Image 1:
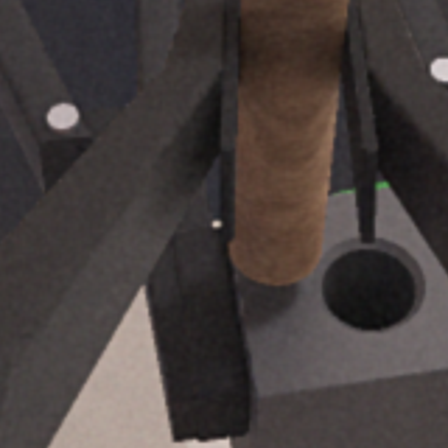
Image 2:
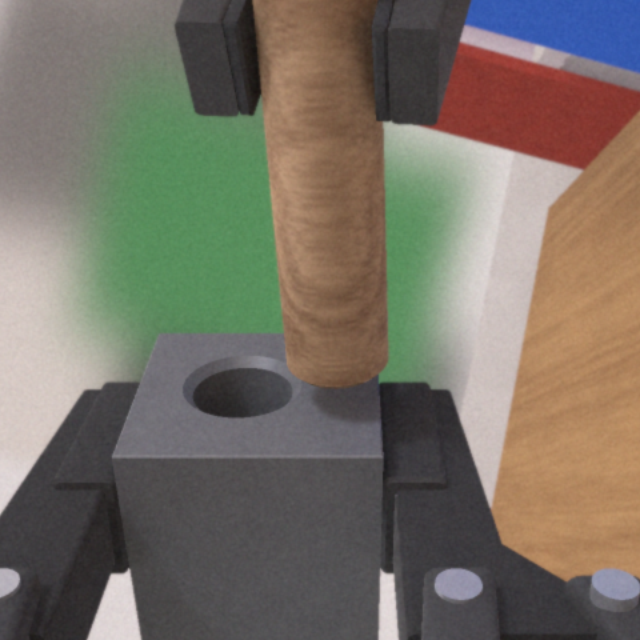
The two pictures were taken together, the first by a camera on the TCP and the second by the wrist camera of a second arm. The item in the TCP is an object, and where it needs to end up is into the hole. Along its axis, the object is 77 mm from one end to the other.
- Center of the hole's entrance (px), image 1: (369,283)
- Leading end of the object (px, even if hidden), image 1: (275,251)
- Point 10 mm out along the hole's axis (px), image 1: (373,239)
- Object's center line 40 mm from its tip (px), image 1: (291,39)
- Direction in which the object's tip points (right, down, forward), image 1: [-0.05, 0.80, 0.60]
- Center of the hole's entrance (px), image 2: (242,385)
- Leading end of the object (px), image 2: (338,365)
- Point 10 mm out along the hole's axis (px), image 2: (237,316)
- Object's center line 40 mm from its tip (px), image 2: (318,28)
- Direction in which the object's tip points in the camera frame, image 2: [0.04, 0.84, 0.53]
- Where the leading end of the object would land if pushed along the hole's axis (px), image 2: (338,400)
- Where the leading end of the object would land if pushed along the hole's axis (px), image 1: (274,273)

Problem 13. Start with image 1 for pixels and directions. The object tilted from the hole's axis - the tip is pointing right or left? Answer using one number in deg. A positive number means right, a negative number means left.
-2

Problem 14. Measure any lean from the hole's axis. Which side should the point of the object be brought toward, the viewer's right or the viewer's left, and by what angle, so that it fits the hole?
The viewer's right, 2°

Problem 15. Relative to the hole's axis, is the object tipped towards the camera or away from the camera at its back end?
Away

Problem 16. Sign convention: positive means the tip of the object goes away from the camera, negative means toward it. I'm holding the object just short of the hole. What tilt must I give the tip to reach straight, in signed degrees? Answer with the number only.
3

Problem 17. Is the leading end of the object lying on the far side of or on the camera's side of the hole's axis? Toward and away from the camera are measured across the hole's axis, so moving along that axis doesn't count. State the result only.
Far side

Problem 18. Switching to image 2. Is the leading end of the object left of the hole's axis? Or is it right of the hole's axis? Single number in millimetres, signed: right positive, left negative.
12
